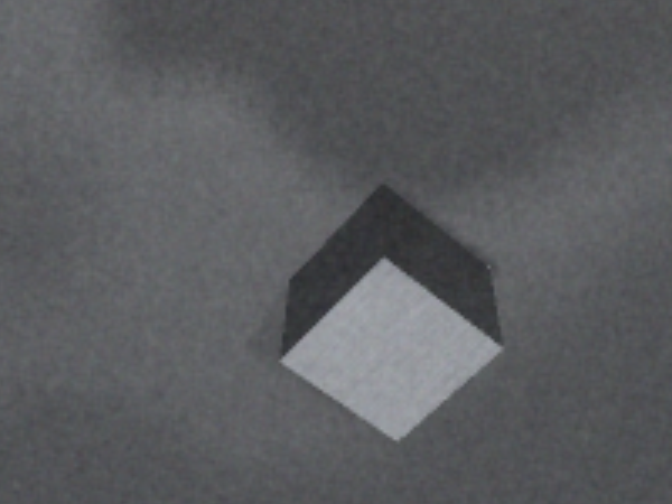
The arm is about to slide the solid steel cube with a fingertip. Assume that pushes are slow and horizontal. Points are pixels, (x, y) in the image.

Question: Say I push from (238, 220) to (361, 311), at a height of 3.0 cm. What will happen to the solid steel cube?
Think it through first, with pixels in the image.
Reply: In the image, it goes mostly right.
The center of mass is at (390, 312). Projected to the push's height, it's at (390, 334).
The push's line passes through the center of mass.
Pushing right, through the center of mass, slides it with almost no turn.
Answer: It slides along with almost no turn.
